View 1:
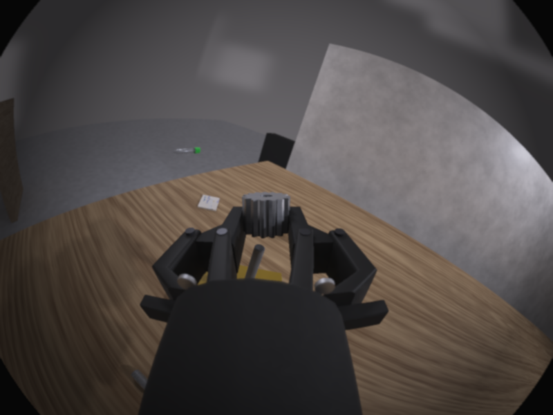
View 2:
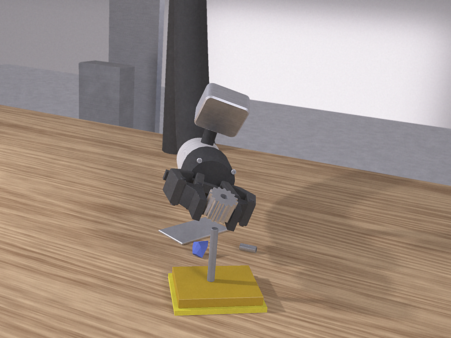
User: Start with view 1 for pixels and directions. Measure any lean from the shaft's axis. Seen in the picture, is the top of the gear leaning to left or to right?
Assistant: left
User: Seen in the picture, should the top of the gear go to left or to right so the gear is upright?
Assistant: right
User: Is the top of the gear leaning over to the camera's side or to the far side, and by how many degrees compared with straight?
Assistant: To the far side, 13 degrees.
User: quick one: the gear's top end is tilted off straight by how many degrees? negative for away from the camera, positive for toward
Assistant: -13°
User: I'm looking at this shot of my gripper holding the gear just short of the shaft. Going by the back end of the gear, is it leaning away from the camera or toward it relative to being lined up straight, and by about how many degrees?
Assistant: Away from the camera, 13°
